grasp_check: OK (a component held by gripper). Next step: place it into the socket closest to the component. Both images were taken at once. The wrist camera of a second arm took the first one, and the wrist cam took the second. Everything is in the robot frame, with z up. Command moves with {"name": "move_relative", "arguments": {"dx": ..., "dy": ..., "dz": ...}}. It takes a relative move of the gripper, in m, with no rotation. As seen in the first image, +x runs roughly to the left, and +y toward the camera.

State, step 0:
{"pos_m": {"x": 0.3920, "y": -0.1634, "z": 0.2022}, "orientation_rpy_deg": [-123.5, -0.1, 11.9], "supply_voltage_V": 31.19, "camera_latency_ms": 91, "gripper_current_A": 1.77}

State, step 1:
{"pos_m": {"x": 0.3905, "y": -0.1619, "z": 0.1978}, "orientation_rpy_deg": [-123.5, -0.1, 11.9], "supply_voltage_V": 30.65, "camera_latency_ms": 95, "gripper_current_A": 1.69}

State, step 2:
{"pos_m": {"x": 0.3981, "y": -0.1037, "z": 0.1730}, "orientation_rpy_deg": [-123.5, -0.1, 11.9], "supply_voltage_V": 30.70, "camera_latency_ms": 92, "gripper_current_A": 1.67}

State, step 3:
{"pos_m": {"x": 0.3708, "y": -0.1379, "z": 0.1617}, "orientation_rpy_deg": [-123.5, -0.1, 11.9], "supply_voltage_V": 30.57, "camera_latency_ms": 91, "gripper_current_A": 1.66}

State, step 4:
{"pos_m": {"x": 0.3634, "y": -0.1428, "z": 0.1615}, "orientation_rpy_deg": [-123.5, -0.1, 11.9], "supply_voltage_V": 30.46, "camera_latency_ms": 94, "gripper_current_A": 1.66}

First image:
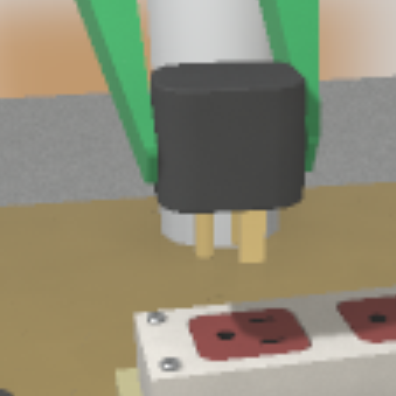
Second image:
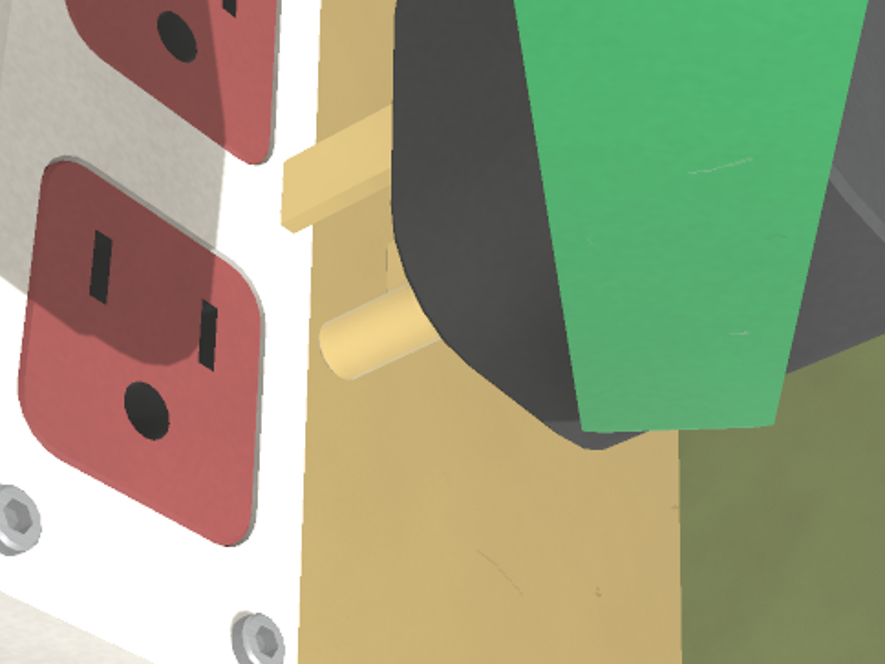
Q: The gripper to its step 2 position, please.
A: {"name": "move_relative", "arguments": {"dx": 0.0347, "dy": 0.0391, "dz": 0.0115}}
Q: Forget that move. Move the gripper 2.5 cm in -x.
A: {"name": "move_relative", "arguments": {"dx": -0.0250, "dy": 0.0000, "dz": 0.0000}}
